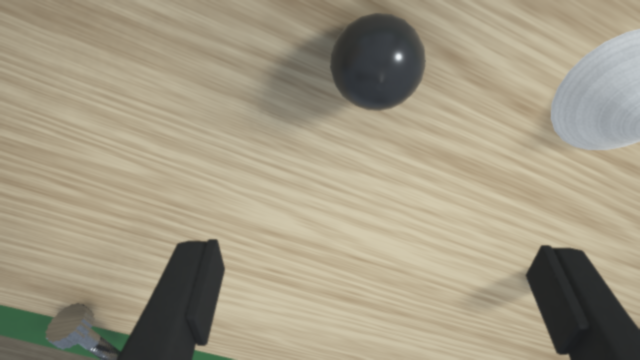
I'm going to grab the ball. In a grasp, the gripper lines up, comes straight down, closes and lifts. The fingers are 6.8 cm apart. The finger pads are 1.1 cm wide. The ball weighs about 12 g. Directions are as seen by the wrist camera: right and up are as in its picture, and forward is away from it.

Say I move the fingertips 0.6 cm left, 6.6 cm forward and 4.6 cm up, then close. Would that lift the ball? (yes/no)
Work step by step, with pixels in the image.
Open fingertips: (247, 101) and (428, 103)
Their height above the table: 2.1 cm
Way in: clear.
The fingers overlap it by 1.0 cm from their tips.
They only catch its edge, so the first finger pushes it aside.
Answer: no

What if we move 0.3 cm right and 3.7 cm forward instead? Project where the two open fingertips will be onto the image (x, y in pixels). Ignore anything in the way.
(258, 233) and (480, 237)

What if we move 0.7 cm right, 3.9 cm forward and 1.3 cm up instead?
(273, 190) and (492, 193)

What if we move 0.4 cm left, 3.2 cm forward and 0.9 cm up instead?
(234, 206) and (465, 210)

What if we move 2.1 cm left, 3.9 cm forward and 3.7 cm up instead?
(183, 113) and (401, 115)
